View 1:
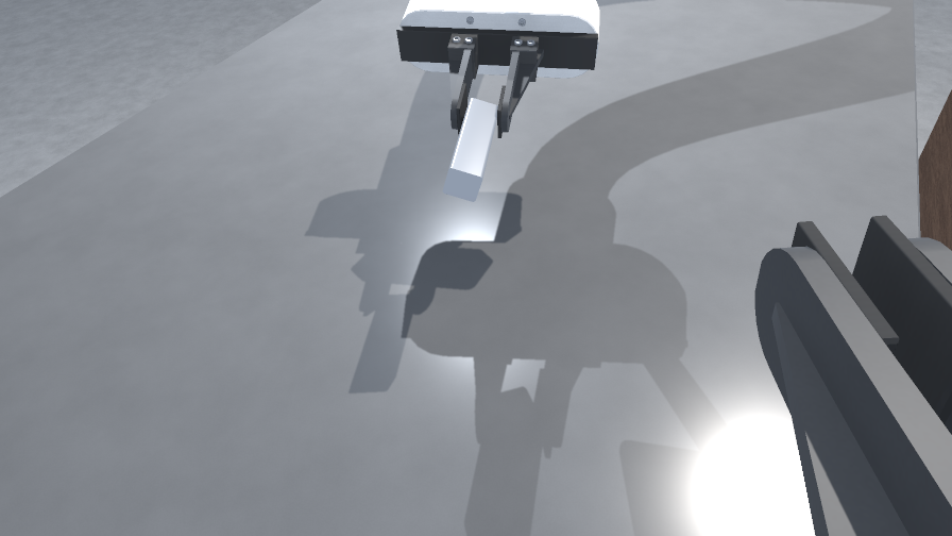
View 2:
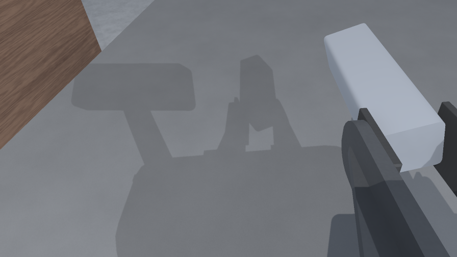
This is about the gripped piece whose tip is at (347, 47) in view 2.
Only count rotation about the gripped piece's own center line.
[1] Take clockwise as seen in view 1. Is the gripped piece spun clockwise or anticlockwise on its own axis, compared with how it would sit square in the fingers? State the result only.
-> clockwise
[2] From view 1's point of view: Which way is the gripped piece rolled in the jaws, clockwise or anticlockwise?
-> clockwise
